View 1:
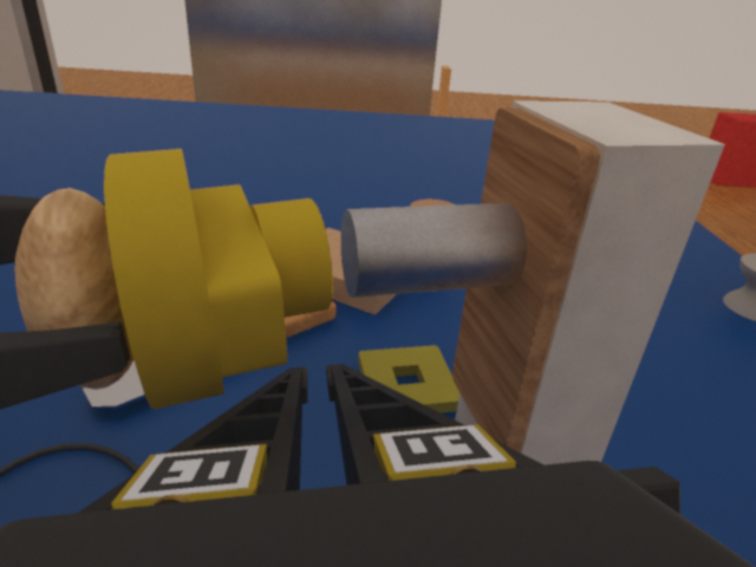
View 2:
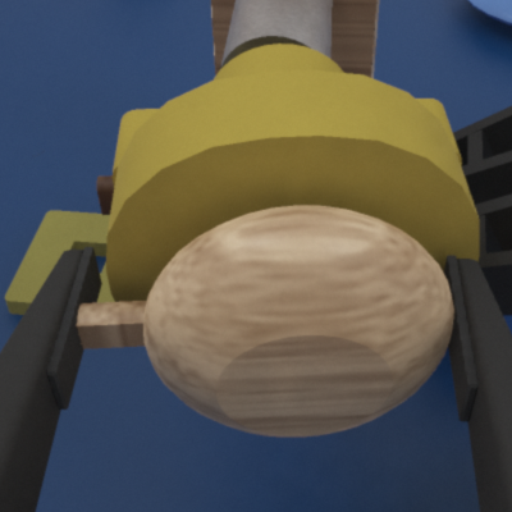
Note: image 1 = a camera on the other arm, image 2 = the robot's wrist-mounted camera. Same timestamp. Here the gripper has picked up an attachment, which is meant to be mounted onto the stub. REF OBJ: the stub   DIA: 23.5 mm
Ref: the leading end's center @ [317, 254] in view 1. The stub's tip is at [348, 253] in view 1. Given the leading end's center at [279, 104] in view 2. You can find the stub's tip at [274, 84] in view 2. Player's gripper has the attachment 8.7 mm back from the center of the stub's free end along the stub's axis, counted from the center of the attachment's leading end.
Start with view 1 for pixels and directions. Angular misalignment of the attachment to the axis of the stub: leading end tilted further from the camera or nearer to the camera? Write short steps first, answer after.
If it were straight, the attachment would be seen about 82° from end-on
It's seen about 78° from end-on
Its back end leans 82 - 78 = 4° nearer to the camera, so its leading end points further from the camera
Answer: Further
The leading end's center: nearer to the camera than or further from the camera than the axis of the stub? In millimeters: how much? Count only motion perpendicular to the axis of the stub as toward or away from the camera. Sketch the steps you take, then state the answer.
View 1: leading end at [317, 254], stub at [348, 253]
View 2: leading end at [279, 104], stub at [274, 84]
Let g be the gap along the axis, d the offset away from view 1's camera, and s the offset downward in view 1
s ≈ -0.2 mm
In view 1 it looks 8.1 mm out along the axis: 0.98 g + 0.19 d = 8.1
In view 2 it looks 1.5 mm across the axis (right is positive): -0.83 d + 0.56 s = 1.5
Solving: g = 8.6 mm, d = -1.9 mm
Answer: Nearer, 1.9 mm
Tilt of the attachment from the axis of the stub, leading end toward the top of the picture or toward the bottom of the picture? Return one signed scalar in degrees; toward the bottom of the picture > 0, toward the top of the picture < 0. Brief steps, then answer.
Leading end at [317, 254]
50 mm back along its center line: [105, 286]
If it were straight, that would be at [106, 267]
The difference has a component of 19.1 px toward the bottom of the picture
At about 4.3 px/mm, that's 19.1 / 4.3 = 4.4 mm
Its back end leans asin(4.4 / 50) = 5° that way, so its leading end points toward the top of the picture
Answer: -5
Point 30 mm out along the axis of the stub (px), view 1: [232, 260]
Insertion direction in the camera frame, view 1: [0.97, -0.07, 0.24]
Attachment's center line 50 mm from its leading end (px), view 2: [297, 305]
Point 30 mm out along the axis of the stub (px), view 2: [263, 177]
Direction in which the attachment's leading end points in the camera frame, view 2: [-0.05, -0.63, 0.77]
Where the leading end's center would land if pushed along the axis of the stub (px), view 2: [282, 80]
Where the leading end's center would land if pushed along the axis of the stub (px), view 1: [350, 252]
